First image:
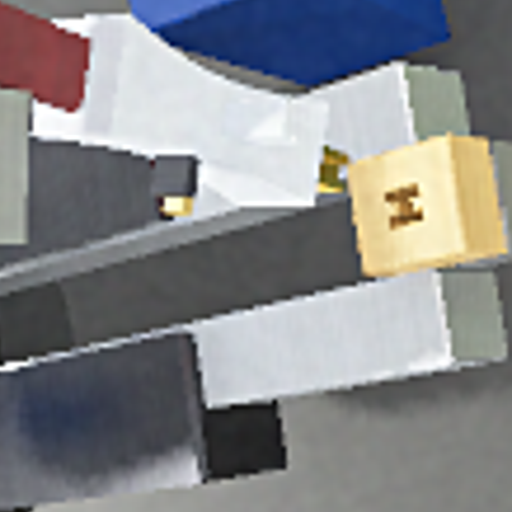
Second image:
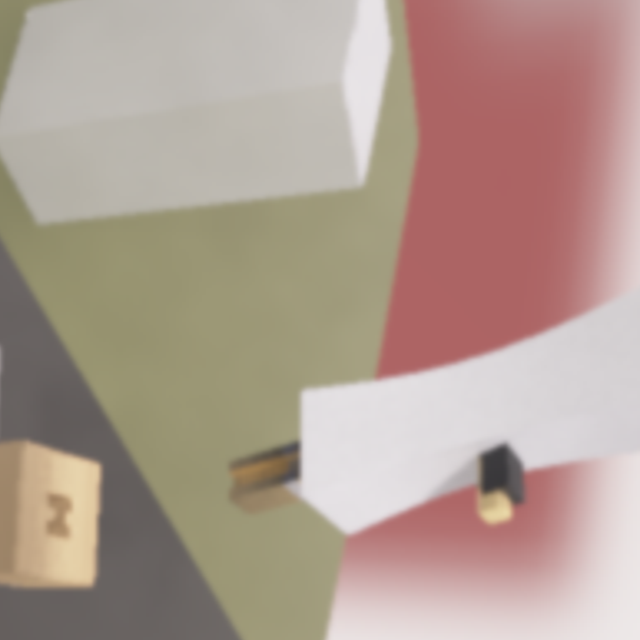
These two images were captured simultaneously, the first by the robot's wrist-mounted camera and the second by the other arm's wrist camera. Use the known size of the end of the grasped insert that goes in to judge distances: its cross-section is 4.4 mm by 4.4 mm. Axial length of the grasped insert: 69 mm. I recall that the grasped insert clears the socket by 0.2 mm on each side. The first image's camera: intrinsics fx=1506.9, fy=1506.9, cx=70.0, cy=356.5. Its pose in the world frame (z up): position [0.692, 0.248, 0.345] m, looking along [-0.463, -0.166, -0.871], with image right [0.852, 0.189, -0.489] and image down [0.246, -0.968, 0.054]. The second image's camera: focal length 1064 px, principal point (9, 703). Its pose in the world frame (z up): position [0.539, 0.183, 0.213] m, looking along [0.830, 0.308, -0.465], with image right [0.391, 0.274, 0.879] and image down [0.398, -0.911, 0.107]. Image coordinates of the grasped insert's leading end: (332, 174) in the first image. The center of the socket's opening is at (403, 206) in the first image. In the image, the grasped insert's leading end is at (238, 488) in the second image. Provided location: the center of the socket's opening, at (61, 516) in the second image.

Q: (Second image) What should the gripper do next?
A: Swing the grasped insert's tail end 10 deg down in the image, pivoting on its tip. Turn it 14 deg counterclockwise, as seen from its tail end. Shift the grasped insert 2 mm down in the image and 4 mm closer to the camera. Then guide it straight in.
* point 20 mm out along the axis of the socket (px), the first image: (316, 201)
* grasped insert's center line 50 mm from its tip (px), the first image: (21, 53)
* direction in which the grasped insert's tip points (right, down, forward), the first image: [0.69, 0.13, 0.71]
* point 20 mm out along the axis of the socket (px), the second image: (211, 506)
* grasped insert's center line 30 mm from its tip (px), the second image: (541, 403)
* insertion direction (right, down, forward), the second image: [-0.76, -0.06, 0.65]
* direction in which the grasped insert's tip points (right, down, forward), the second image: [-0.75, 0.12, 0.65]
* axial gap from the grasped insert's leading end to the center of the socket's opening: 21 mm
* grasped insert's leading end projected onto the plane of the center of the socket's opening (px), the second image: (79, 501)
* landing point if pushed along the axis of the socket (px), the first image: (424, 182)
